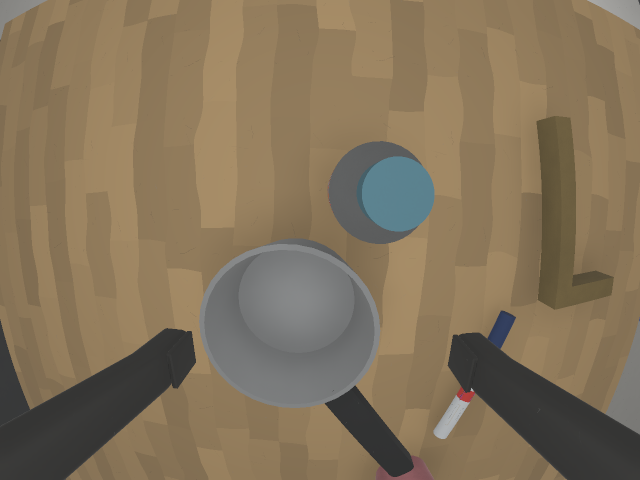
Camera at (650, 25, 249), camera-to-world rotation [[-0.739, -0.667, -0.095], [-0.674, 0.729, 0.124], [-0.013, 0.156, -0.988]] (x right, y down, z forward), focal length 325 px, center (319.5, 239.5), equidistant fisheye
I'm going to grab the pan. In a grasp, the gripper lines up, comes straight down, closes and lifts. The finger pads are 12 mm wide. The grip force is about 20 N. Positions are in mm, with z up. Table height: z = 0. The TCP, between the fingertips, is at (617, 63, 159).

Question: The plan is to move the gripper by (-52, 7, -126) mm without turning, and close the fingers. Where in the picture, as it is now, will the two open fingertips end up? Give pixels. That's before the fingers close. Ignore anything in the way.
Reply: (311, 317) and (425, 316)

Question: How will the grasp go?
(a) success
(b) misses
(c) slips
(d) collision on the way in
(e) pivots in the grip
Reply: a

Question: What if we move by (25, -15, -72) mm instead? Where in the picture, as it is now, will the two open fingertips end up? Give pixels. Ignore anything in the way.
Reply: (226, 232) and (388, 234)

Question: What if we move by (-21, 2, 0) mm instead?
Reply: (239, 390) and (478, 385)
